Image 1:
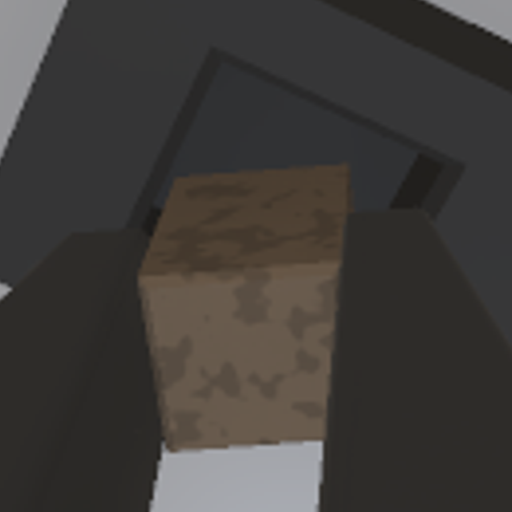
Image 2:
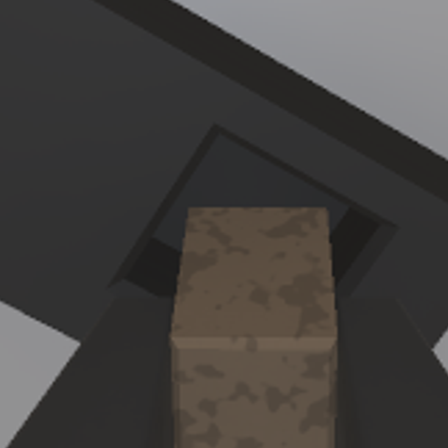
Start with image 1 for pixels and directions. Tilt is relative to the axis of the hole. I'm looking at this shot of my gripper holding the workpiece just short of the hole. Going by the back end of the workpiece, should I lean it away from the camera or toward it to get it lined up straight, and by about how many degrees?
Away from the camera, 4.6°
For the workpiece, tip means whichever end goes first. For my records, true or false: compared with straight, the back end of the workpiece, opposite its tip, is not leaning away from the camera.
True
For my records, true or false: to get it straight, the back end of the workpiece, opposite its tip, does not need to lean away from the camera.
False
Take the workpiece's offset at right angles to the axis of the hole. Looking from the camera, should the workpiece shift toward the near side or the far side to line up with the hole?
Near side
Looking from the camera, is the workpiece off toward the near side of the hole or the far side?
Far side
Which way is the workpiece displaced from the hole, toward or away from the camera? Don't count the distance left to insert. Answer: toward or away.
away
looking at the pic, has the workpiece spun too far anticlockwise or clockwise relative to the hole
anticlockwise
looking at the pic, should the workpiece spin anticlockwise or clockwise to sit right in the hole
clockwise
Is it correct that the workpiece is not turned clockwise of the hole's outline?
Yes
